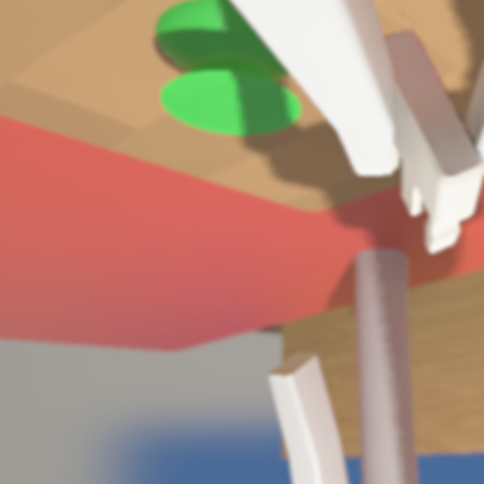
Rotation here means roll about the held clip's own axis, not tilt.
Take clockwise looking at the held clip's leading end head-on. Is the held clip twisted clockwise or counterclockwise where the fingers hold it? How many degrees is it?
Clockwise, 23.1°

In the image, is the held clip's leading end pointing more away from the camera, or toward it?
Away

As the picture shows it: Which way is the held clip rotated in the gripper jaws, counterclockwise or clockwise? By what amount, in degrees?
Counterclockwise, 23.1°

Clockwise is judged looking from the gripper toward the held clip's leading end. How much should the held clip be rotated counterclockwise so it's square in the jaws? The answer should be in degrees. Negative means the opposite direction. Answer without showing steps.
-23.1

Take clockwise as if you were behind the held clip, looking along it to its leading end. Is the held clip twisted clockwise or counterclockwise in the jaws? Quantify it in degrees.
Counterclockwise, 23.1°
